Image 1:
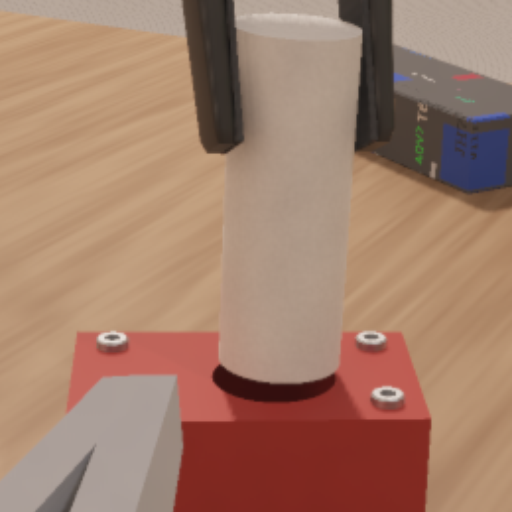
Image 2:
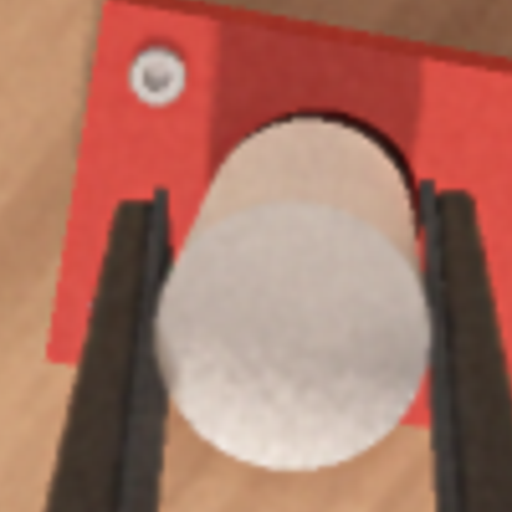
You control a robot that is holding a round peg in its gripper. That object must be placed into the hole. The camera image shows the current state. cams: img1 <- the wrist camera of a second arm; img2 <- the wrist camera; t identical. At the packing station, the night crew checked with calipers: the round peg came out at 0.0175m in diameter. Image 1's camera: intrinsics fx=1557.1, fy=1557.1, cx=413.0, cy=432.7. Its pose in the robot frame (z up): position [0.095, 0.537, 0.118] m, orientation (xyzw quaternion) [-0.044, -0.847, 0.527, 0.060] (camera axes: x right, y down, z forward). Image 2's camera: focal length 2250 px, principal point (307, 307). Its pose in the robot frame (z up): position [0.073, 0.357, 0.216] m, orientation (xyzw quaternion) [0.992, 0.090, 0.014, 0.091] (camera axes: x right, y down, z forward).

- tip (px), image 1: (279, 359)
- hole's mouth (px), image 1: (274, 376)
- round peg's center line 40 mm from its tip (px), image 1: (293, 83)
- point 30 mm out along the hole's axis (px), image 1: (277, 176)
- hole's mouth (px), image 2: (317, 213)
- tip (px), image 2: (308, 223)
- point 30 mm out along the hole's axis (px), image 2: (324, 272)
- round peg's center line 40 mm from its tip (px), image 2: (295, 314)
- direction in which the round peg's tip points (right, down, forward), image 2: [0.02, -0.19, 0.98]
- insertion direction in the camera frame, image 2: [-0.01, -0.18, 0.98]
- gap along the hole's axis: 2.5 mm
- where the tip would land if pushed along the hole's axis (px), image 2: (307, 219)
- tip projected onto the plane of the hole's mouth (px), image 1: (279, 374)
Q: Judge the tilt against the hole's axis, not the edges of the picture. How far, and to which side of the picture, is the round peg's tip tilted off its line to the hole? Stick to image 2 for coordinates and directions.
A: 2° to the right
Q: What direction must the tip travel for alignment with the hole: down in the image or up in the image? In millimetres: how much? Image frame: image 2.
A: up, 0.5 mm
